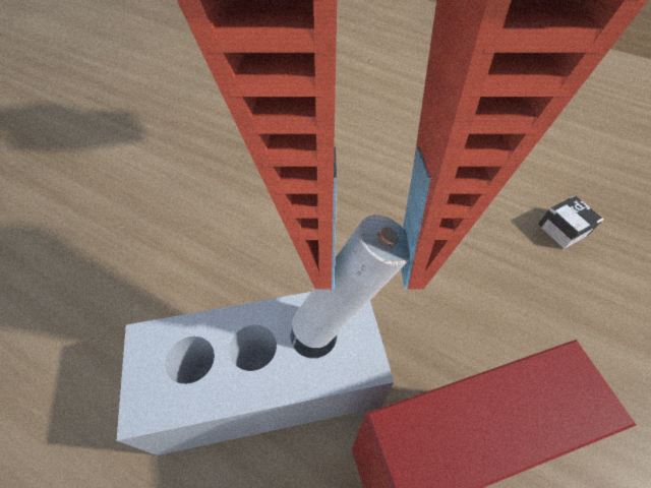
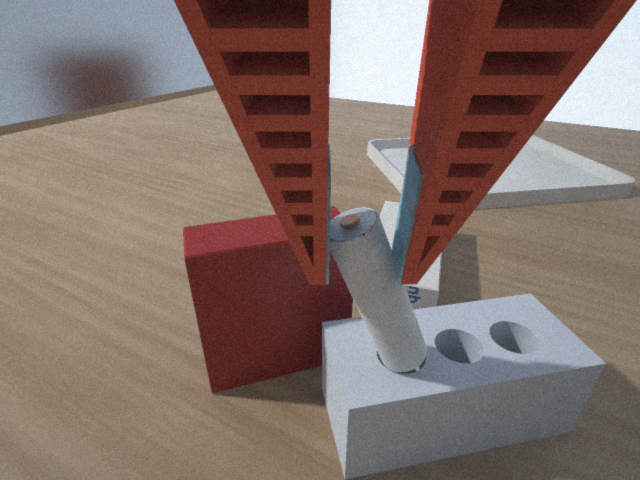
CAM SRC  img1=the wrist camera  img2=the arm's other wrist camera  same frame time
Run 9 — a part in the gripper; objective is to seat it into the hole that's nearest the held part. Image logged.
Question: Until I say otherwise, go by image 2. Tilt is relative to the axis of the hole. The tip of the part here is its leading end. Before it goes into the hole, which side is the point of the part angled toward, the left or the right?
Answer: It's angled toward the right.

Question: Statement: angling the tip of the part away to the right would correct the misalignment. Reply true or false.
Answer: false

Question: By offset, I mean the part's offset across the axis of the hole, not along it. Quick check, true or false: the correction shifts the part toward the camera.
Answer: False

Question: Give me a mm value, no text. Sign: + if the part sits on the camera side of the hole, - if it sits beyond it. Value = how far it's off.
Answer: 1.7

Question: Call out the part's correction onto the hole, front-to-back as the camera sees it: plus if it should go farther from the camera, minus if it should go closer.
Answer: +1.7 mm

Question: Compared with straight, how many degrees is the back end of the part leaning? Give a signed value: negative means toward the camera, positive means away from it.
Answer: -10°

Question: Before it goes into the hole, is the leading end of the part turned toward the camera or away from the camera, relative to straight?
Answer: away

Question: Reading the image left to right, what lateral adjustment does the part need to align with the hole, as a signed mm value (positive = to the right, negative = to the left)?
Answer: -0.8 mm
